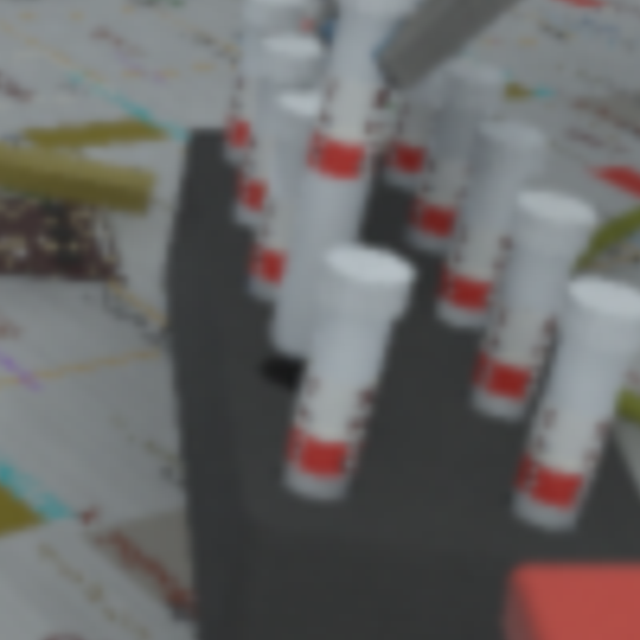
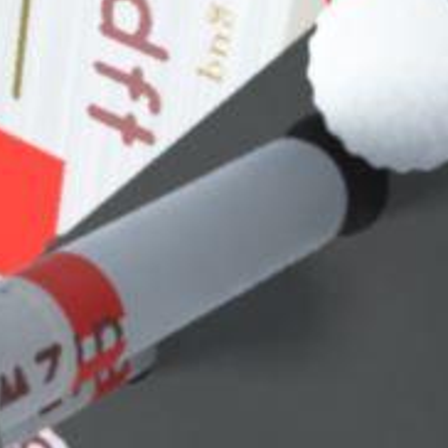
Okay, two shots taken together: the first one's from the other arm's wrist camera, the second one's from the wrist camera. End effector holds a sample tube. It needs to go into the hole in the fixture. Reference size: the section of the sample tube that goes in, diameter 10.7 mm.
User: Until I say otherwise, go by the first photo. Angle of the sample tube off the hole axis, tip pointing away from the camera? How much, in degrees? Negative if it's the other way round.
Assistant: 0
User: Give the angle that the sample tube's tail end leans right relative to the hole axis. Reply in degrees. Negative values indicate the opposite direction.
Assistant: 0
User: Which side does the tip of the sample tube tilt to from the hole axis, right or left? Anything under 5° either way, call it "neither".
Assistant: neither
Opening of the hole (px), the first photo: [293, 374]
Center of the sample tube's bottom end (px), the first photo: [299, 344]
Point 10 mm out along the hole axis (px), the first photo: [305, 322]
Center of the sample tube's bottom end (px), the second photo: [302, 191]
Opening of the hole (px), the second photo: [332, 175]
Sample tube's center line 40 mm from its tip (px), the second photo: [16, 345]
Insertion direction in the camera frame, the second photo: [0.70, -0.40, 0.59]
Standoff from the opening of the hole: 5.6 mm
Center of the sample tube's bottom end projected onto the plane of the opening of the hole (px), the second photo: [335, 173]
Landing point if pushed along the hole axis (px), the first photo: [293, 373]
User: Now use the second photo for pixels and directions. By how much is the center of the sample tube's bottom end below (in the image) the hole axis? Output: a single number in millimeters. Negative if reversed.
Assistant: 0.0
